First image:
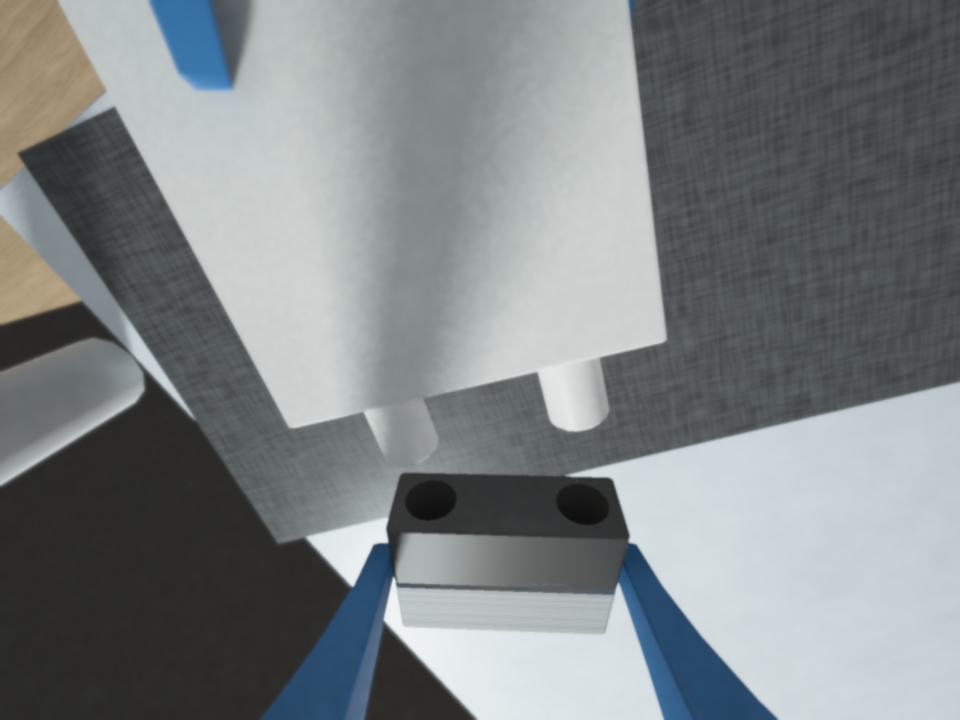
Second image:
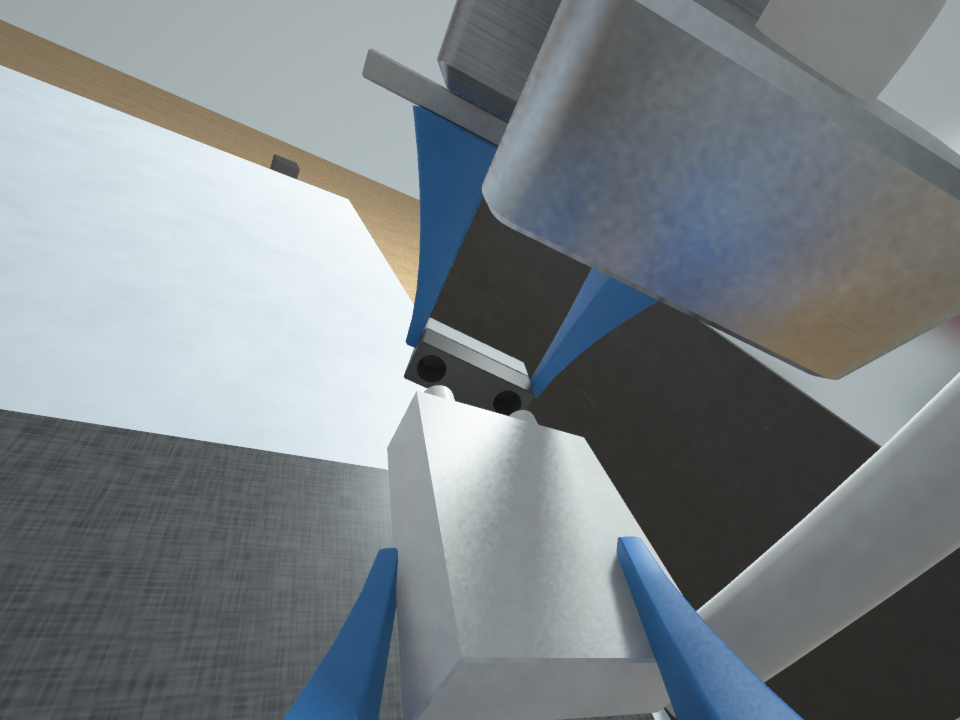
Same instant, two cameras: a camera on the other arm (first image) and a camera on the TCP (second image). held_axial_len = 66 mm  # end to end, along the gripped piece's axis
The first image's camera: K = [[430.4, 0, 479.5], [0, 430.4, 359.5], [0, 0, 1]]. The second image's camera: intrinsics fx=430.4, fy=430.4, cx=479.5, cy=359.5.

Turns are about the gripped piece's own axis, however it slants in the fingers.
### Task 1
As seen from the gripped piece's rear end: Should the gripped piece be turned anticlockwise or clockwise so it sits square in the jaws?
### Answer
anticlockwise
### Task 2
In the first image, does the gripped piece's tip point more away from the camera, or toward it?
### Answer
away
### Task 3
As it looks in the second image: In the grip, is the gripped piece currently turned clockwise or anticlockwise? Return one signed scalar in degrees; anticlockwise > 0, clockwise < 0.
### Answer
-30
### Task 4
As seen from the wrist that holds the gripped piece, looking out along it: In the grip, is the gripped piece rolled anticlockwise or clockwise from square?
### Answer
clockwise
